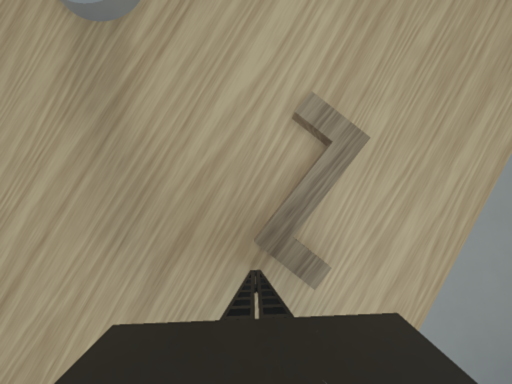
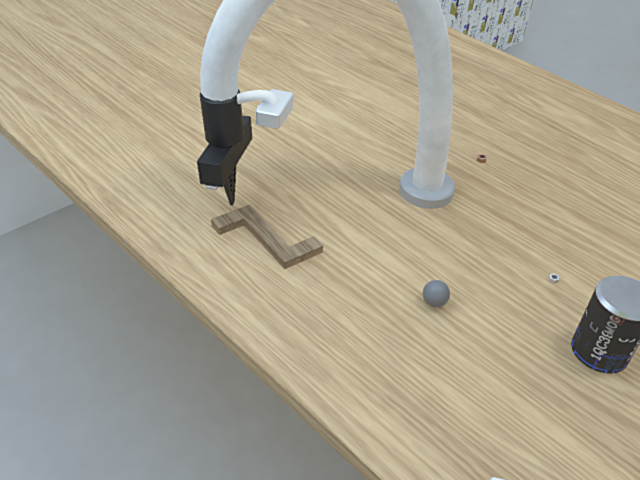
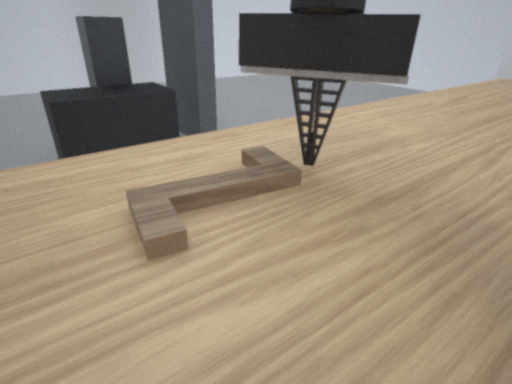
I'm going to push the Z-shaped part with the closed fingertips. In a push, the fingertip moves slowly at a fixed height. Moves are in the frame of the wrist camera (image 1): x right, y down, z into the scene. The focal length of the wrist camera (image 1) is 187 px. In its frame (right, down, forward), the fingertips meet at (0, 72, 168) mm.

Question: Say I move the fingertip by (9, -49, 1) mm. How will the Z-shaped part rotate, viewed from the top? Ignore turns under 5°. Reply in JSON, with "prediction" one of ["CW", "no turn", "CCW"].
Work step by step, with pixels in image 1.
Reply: The push goes from (255, 272) to (265, 217).
In image 1, it goes mostly up.
The center of mass is at (310, 189).
The push's line passes left of the center of mass.
Pushing up, left of the center of mass, turns it clockwise.
Answer: {"prediction": "CW"}
